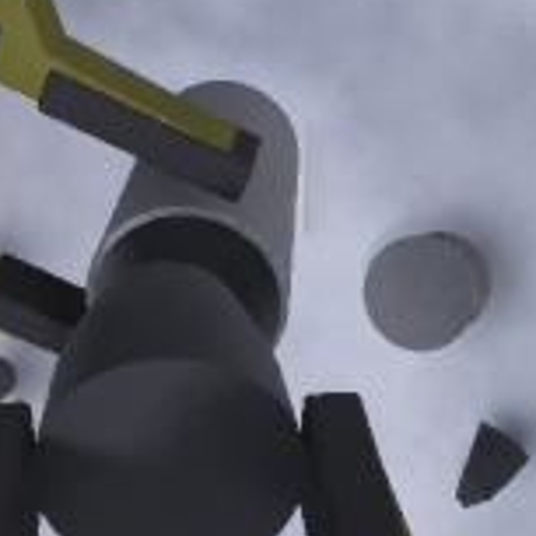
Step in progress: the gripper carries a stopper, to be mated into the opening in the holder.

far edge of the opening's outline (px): (166, 381)
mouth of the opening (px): (186, 304)

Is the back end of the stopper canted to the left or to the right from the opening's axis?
right

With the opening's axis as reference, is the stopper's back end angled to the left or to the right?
right
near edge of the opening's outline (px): (208, 218)
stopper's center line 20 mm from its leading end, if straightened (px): (146, 407)
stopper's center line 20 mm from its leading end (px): (167, 407)

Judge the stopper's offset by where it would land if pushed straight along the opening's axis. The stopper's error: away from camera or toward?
Toward the camera.
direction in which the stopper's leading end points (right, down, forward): [-0.03, -0.58, 0.81]
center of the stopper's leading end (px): (165, 334)
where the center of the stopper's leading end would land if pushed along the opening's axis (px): (183, 268)
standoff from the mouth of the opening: 22.5 mm
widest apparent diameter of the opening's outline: 189 px
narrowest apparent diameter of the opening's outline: 167 px
